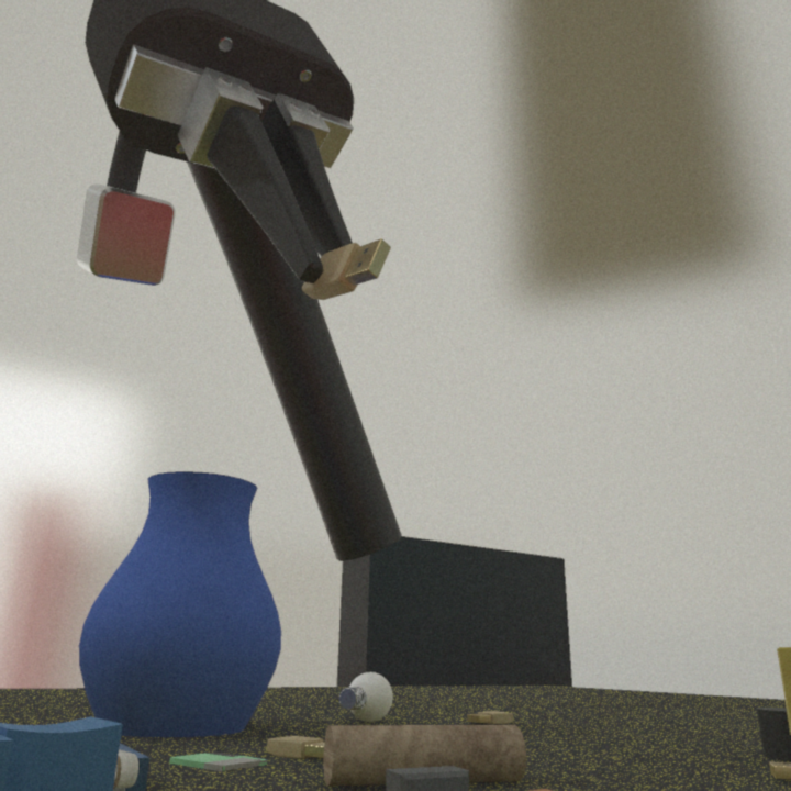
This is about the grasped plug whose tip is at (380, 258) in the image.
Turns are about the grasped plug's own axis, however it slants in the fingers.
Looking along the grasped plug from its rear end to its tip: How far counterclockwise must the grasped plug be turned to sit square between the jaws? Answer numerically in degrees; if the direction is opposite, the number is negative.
-30
